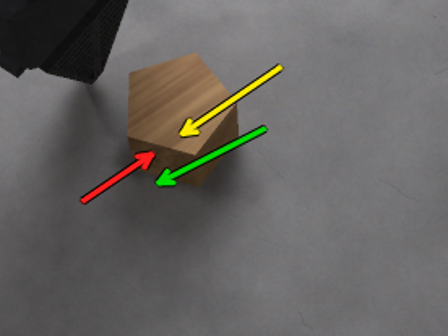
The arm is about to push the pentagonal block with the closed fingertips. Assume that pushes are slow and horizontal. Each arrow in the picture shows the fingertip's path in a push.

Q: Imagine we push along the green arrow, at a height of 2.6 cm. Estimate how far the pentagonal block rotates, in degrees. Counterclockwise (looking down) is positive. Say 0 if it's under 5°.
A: -22

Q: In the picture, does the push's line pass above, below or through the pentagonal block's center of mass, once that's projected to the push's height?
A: Below it

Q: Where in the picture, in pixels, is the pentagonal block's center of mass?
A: [179, 120]

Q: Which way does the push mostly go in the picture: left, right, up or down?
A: left

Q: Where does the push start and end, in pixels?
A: From [264, 128] to [158, 182]
